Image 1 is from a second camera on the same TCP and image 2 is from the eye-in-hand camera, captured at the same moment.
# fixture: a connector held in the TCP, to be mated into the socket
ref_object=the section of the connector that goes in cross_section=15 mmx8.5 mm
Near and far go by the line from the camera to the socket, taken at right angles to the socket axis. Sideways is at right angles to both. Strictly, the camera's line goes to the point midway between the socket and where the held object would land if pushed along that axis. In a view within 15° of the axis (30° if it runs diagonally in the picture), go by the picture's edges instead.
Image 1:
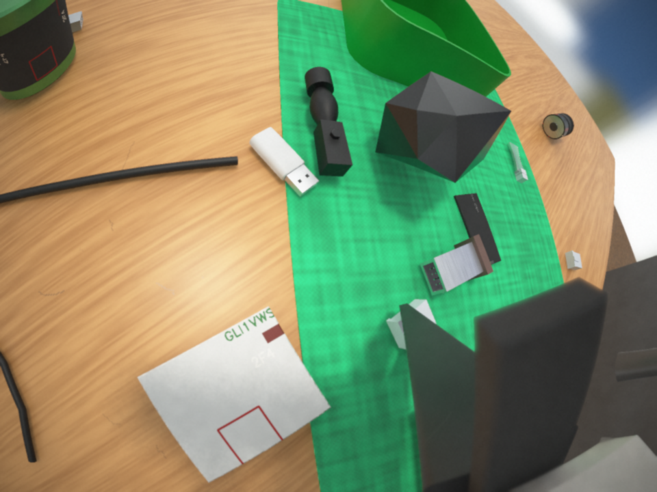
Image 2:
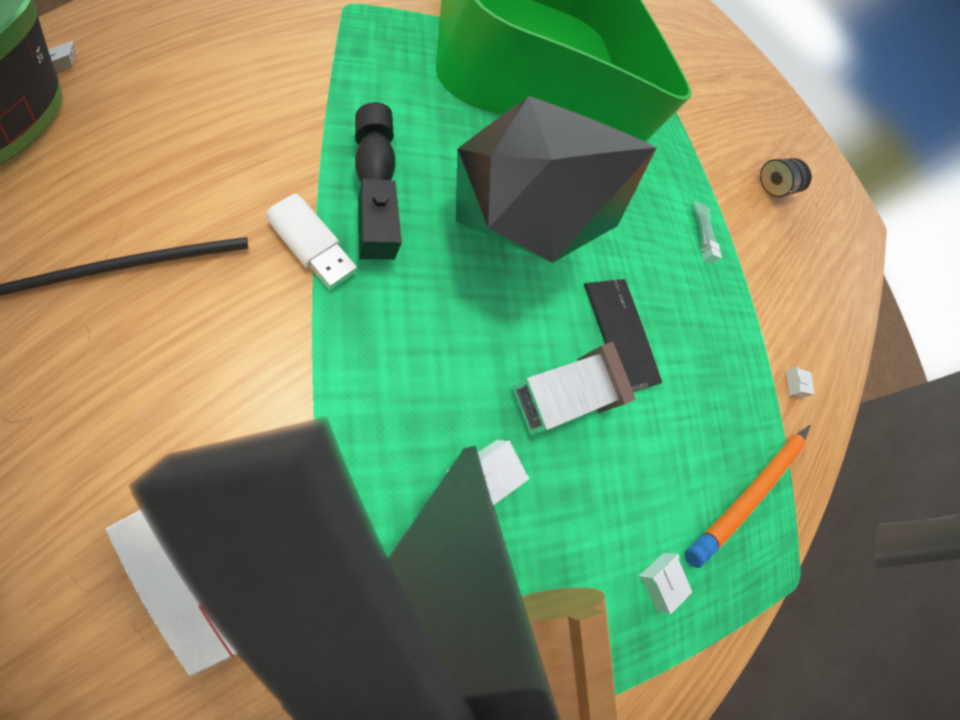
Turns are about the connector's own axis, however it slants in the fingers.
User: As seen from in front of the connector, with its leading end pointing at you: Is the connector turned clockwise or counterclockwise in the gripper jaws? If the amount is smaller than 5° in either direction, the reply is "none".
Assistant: Clockwise

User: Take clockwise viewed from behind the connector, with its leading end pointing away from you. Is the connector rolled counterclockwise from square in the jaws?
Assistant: Yes
